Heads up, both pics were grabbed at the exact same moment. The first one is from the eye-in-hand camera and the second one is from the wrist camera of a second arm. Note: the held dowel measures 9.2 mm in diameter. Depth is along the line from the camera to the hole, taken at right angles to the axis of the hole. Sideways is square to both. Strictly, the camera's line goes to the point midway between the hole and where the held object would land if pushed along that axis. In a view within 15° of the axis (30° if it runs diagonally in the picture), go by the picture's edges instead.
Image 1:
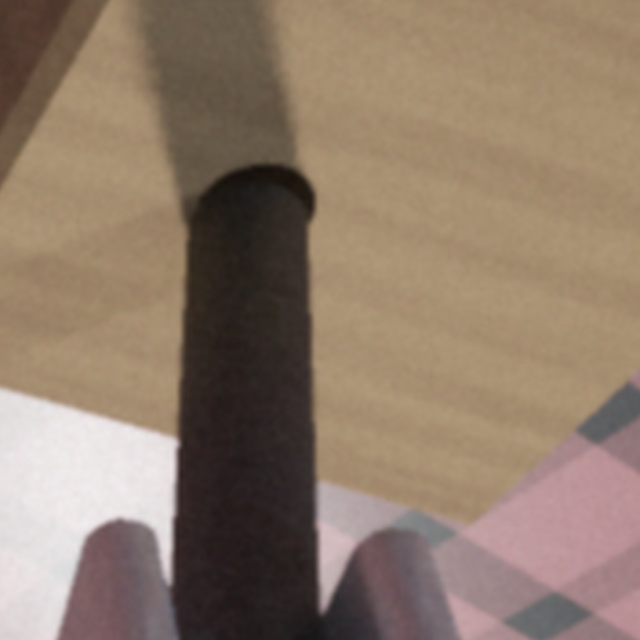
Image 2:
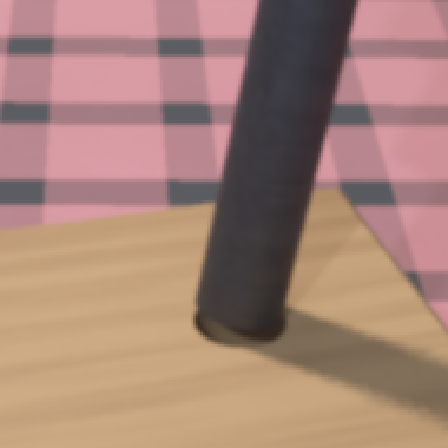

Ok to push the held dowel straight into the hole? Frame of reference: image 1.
No. Swing the held dowel's tail end 9° right and 5° away from the camera, pivoting on its leading end. Move the held dowel 0.8 mm right and 0.6 mm toward the camera. Then slide it straight in.
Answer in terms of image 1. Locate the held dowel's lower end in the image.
(247, 230)
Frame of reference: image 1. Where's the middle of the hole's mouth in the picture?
(253, 213)
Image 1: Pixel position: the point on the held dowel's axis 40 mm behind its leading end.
(243, 604)
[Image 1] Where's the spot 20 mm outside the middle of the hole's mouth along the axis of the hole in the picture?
(303, 384)
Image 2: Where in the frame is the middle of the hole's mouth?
(240, 321)
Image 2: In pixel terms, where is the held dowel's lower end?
(238, 308)
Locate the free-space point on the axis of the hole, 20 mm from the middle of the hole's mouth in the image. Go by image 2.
(249, 146)
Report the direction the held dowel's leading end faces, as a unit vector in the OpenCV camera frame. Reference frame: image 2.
[-0.19, 0.86, 0.48]
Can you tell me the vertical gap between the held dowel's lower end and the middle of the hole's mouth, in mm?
1.0 mm
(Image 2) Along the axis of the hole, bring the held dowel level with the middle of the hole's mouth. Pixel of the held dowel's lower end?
(238, 316)
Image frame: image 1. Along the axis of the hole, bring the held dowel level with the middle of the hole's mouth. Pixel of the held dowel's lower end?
(244, 222)
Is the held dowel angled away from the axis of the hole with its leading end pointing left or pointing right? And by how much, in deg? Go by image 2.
left, 9°
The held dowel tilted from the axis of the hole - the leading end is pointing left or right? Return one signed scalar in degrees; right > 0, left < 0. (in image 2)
-9
